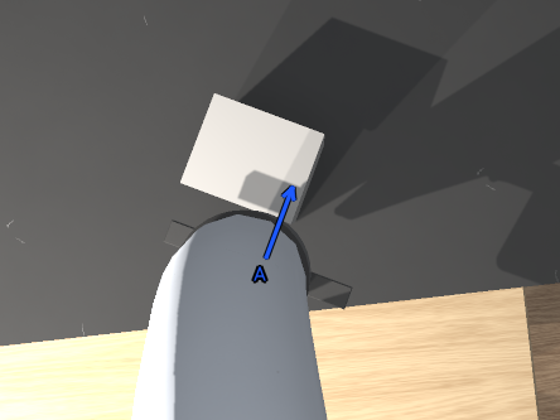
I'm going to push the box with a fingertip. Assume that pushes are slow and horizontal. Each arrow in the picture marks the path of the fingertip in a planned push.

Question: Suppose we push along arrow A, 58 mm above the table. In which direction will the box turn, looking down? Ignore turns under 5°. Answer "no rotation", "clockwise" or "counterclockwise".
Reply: counterclockwise
